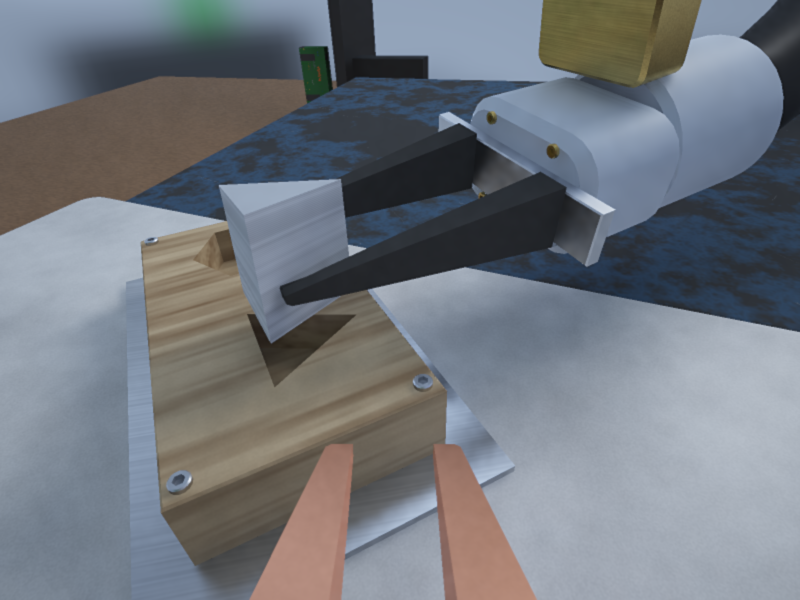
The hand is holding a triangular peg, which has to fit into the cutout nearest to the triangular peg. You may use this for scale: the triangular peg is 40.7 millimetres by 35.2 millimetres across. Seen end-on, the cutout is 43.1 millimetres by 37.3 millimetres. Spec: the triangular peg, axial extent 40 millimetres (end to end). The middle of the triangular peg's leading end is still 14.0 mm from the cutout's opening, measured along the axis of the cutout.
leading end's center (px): (289, 305)
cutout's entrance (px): (293, 335)
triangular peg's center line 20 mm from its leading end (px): (280, 251)
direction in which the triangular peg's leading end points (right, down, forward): [0.06, 0.89, 0.45]
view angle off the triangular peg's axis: 63°
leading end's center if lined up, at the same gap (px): (286, 304)
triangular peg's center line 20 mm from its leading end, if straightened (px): (278, 255)
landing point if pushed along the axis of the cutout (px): (296, 336)
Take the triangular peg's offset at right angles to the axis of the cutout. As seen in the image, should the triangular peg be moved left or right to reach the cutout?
Left
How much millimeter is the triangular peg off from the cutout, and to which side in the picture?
1 mm to the right
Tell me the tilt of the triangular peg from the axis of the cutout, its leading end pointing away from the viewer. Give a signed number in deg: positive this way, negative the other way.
-9
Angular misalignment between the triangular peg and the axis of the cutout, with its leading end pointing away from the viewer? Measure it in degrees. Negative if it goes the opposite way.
-9
